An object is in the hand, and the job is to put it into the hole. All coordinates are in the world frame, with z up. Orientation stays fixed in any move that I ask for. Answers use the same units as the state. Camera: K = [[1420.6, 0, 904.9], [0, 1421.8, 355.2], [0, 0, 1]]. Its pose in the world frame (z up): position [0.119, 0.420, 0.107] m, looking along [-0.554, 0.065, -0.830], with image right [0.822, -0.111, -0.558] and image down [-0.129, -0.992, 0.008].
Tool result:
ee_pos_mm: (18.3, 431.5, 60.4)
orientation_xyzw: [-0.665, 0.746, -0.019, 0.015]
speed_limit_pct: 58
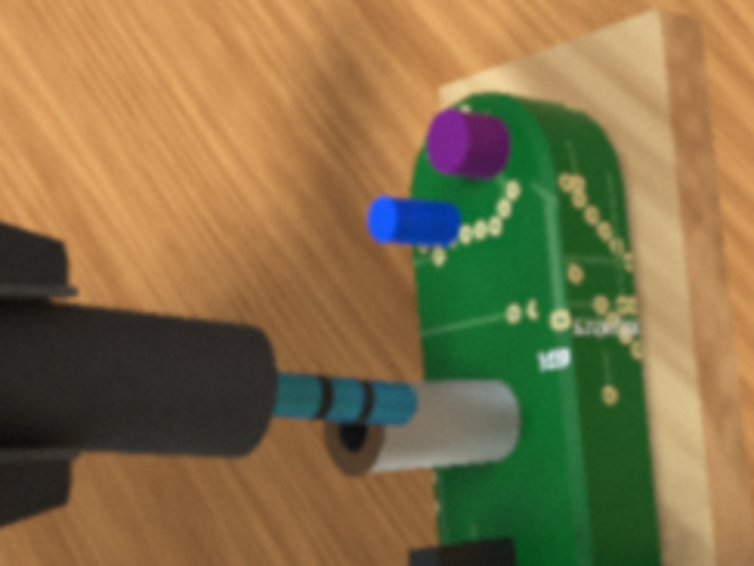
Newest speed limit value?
58%
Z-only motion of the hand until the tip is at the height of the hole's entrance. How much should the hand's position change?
(0.0, 0.0, -1.4)
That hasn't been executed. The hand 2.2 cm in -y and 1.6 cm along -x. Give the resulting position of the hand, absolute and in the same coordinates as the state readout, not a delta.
(2.3, 409.5, 60.4)
